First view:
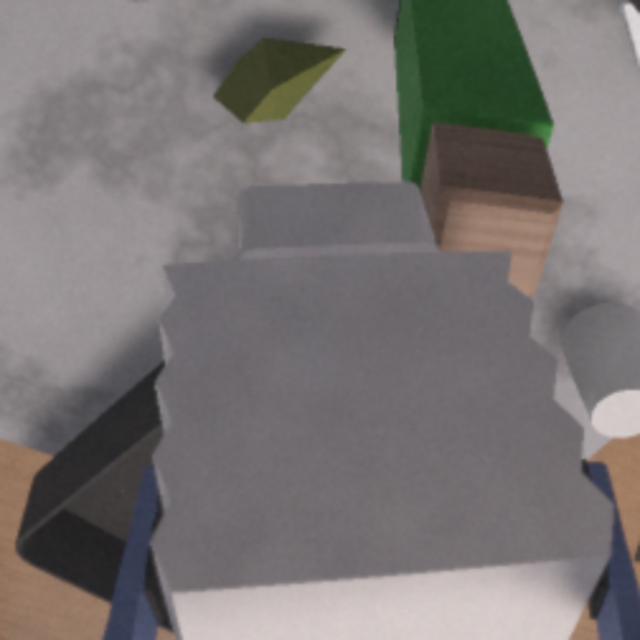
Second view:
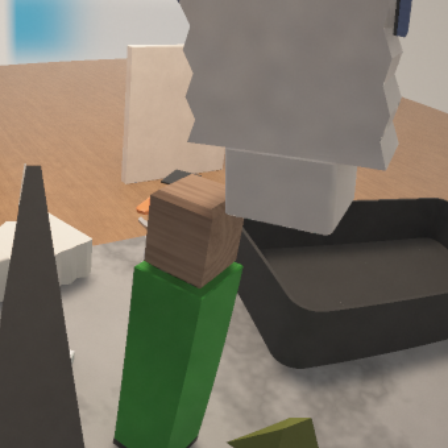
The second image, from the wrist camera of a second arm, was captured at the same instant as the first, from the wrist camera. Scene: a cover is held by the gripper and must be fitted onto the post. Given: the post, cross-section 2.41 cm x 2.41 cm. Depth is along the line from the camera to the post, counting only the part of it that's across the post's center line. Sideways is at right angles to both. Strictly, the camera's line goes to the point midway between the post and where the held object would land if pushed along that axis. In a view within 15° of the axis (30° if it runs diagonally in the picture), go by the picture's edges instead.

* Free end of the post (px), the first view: [491, 249]
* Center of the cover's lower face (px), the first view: [326, 255]
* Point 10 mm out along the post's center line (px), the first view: [496, 280]
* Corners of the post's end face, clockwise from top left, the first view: [450, 201], [552, 214], [528, 293], [432, 283]
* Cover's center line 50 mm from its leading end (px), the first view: [360, 455]
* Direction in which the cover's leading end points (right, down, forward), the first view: [-0.14, -0.78, 0.61]
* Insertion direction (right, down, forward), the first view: [-0.01, -0.79, 0.61]
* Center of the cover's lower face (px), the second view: [293, 205]
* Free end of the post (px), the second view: [200, 190]
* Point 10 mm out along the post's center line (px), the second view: [204, 161]
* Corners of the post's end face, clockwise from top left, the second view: [159, 189], [192, 173], [241, 190], [211, 209]
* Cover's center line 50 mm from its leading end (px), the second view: [296, 34]
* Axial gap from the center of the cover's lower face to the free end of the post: 5.2 mm
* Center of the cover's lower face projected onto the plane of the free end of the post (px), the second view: [289, 220]
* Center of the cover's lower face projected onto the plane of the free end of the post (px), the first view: [327, 239]
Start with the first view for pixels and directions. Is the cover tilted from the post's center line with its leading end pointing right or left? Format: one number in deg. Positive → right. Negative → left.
-8
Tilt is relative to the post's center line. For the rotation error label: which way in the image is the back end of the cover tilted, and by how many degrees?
Right, 8°
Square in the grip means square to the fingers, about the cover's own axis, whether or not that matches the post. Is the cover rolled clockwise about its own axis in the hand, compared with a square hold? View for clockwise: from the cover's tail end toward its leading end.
Yes
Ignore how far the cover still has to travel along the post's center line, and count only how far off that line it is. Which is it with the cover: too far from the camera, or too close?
Too close to the camera, 4.6 mm.
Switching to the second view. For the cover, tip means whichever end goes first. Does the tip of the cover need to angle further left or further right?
Further left
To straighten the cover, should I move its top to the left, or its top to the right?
Top to the right
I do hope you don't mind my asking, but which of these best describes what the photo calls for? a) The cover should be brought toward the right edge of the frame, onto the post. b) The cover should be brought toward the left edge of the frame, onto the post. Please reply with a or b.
b
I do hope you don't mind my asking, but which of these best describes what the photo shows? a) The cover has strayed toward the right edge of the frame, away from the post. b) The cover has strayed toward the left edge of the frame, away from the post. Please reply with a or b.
a
